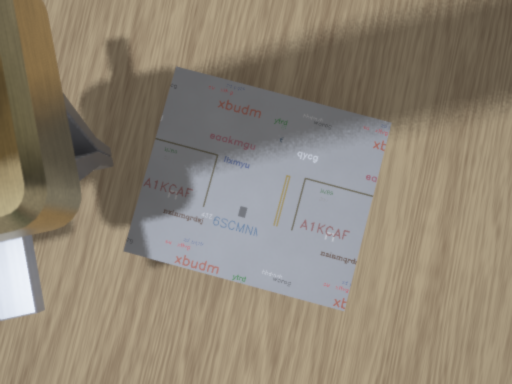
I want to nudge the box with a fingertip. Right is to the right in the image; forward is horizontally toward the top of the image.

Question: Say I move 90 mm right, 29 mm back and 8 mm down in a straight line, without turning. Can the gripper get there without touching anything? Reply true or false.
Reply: false
